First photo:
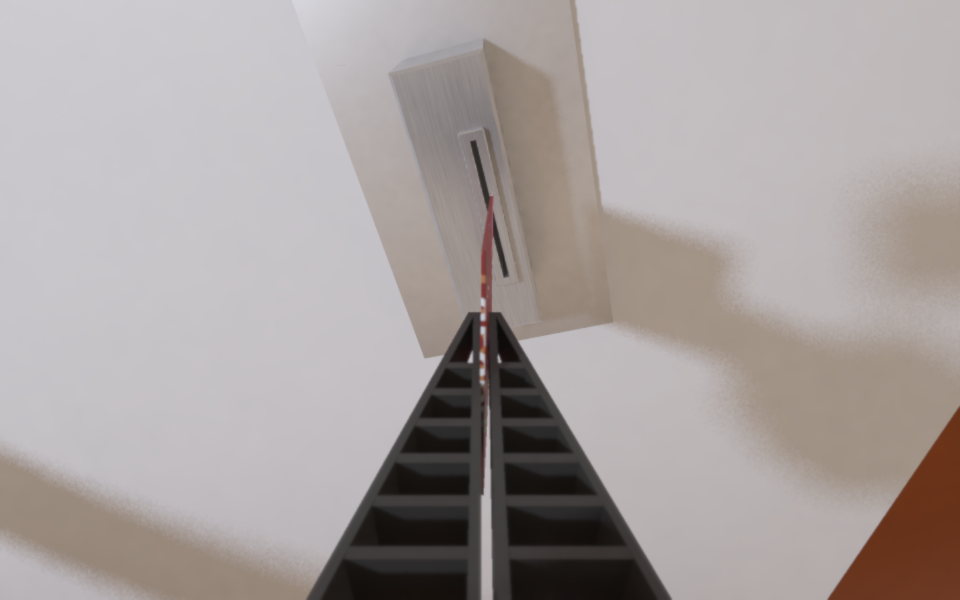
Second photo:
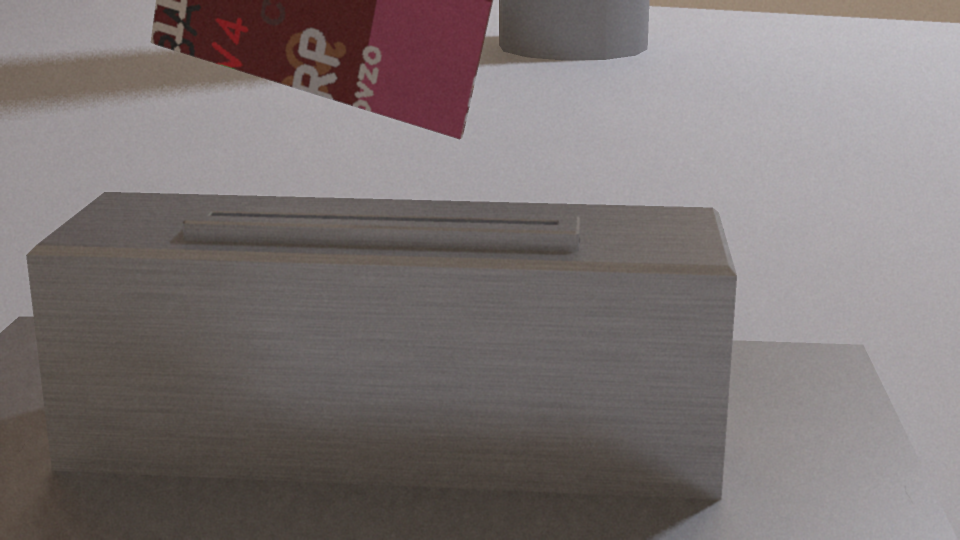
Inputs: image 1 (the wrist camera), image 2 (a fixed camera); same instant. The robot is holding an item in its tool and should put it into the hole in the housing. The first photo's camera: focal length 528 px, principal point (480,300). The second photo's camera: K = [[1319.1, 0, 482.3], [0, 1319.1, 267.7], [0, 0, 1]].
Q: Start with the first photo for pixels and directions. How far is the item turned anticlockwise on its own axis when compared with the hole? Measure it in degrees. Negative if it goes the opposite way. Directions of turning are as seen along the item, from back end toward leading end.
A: -14
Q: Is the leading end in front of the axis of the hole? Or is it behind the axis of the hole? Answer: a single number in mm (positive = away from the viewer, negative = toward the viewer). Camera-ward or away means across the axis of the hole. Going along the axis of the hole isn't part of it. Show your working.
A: The first photo: leading end at (491,269), hole at (490,214)
The second photo: leading end at (302,90), hole at (382,217)
Let g be the gap along the axis, d the offset away from the first photo's camera, and s the offset to the right in the first photo
s ≈ -0.4 mm
In the first photo it looks 19.3 mm out along the axis: 0.37 g + 0.93 d = 19.3
In the second photo it looks 20.2 mm out along the axis: 0.96 g + 0.11 d - 0.27 s = 20.2
Solving: g = 19.4 mm, d = 13.0 mm
Final answer: +13.0
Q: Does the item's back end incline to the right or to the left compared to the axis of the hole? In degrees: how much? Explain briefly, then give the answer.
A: Leading end at (491,269)
50 mm back along its center line: (487,319)
If it were straight, that would be at (492,355)
The difference has a component of 4.6 px to the left
At about 3.73 px/mm, that's 4.6 / 3.73 = 1.2 mm
Its back end leans asin(1.2 / 50) = 1° that way, so its leading end points to the right
Final answer: Left, 1°
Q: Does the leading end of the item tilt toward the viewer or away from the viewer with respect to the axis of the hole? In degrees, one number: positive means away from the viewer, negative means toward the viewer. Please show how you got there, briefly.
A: If it were straight, the item would be seen about 28° from end-on
It's seen about 15° from end-on
Its back end leans 28 - 15 = 13° toward the viewer, so its leading end points away from the viewer
Final answer: +13
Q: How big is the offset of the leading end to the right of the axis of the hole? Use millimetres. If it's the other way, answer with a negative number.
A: -0.4
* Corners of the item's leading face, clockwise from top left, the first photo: (490,196), (493,196), (491,336), (489,336)
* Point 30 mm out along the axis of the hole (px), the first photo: (491,248)
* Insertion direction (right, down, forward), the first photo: [0.01, -0.51, 0.86]
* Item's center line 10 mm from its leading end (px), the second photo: (312,27)
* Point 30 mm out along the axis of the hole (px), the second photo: (377,27)
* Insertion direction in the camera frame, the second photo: [0.00, 0.94, 0.33]
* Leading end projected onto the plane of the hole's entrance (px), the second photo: (307,210)
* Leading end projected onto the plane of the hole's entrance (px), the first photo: (490,245)
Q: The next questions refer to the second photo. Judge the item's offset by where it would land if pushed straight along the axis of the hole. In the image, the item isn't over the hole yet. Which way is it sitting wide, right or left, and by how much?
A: Left, 11.8 mm
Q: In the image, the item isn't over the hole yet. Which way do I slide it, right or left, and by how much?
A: Right, 11.8 mm
